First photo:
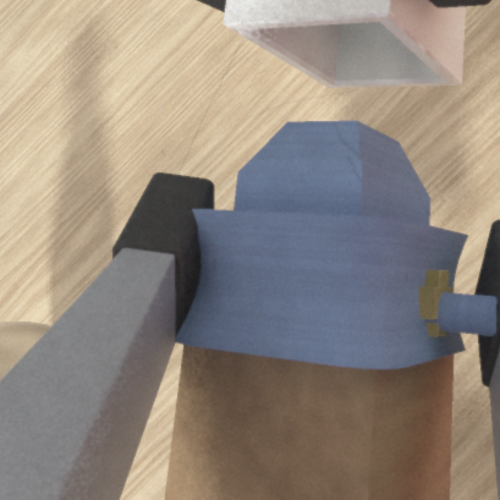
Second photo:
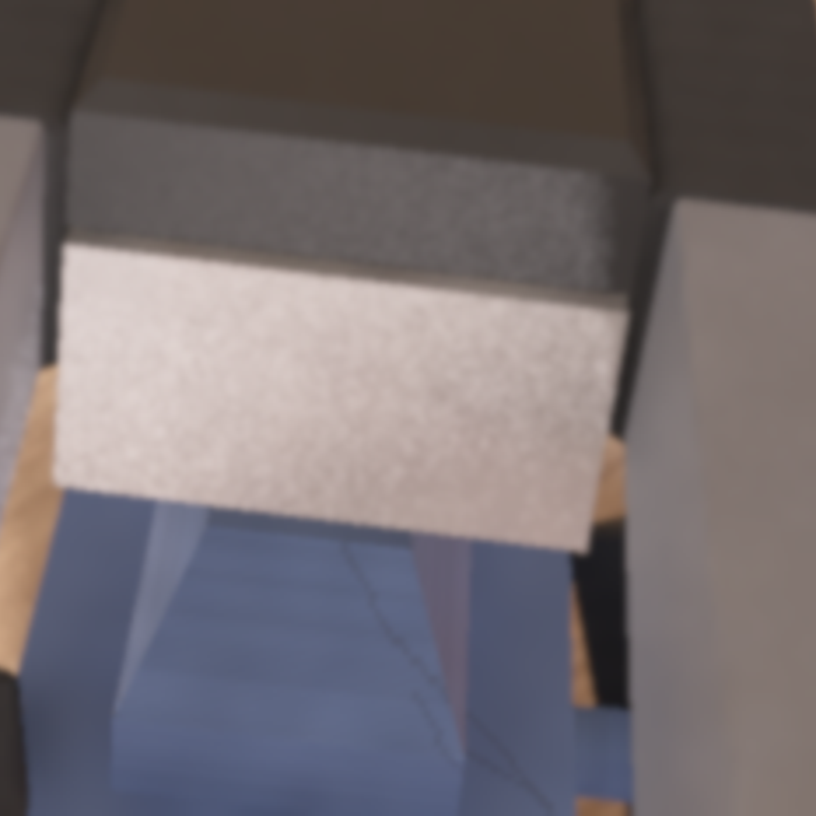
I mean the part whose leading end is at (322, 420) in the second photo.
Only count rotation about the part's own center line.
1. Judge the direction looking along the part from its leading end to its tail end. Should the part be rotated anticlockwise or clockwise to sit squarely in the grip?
Anticlockwise
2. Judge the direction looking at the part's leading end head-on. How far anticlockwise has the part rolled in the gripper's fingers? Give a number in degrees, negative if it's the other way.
-25
